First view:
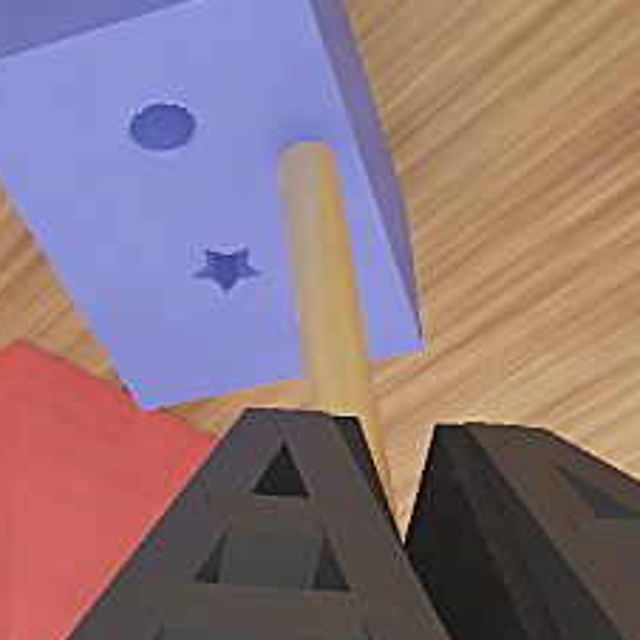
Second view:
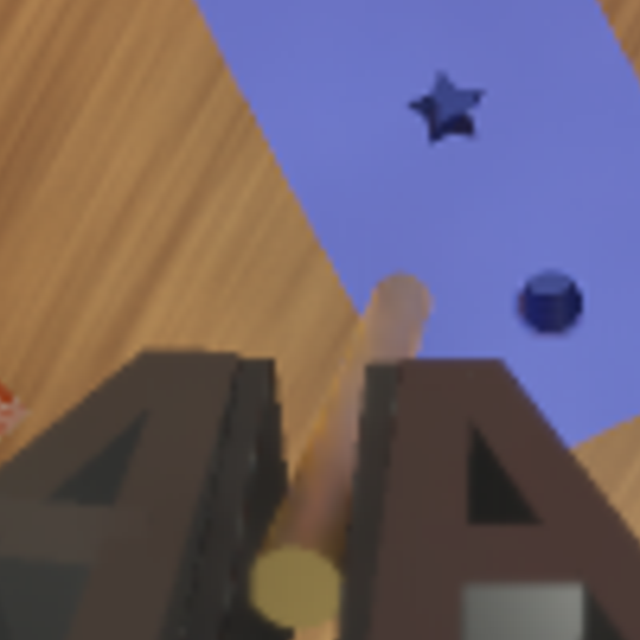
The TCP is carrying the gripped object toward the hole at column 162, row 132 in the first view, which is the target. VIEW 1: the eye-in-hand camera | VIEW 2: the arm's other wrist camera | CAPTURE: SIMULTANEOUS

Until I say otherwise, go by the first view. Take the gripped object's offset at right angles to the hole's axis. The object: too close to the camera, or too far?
Too far

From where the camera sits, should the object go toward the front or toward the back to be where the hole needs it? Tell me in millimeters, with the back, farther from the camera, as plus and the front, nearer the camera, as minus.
-3 mm

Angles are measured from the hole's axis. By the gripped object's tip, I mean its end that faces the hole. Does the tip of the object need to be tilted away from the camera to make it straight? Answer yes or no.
no

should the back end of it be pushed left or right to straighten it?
left

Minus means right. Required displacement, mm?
10 mm
